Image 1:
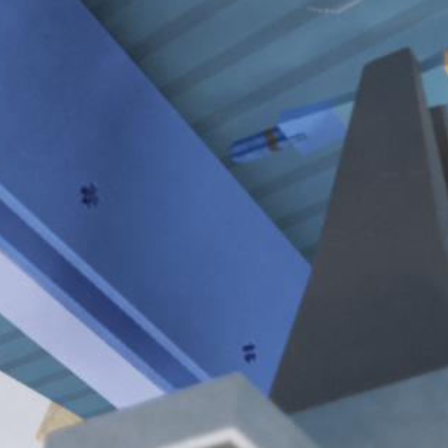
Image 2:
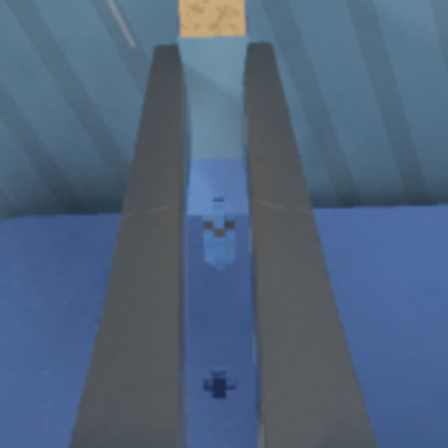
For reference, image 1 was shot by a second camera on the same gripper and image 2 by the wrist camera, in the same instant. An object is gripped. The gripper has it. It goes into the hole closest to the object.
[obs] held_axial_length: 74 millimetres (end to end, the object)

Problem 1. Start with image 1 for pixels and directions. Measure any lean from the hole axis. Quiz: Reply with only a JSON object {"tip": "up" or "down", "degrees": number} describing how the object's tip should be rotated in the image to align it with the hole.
{"tip": "up", "degrees": 7}

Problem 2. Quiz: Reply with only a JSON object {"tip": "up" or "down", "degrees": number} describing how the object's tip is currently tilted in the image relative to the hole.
{"tip": "down", "degrees": 7}

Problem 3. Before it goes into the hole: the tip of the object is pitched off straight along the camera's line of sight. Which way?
Toward the lens

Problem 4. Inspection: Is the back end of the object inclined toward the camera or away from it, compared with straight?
The back end is inclined 8° away from the camera.

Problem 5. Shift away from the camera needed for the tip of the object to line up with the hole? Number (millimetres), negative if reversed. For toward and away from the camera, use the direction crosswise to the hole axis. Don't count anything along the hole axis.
-3

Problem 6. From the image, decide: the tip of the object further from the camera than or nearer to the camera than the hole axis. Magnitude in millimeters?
3 mm further
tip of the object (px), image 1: [233, 154]
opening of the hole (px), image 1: [90, 194]
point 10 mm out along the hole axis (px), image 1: [130, 186]
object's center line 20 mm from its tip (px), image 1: [330, 119]
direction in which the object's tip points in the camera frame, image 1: [-0.89, 0.30, 0.33]
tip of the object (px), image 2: [220, 262]
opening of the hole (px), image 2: [219, 383]
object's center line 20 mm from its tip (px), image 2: [217, 163]
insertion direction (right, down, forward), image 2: [0.01, 0.54, 0.84]
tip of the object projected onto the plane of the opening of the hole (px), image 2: [223, 361]
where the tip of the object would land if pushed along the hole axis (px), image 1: [100, 181]

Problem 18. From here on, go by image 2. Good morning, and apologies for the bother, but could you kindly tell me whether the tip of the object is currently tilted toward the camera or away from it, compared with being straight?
Toward

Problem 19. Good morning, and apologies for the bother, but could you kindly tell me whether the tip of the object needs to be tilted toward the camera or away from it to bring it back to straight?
Away
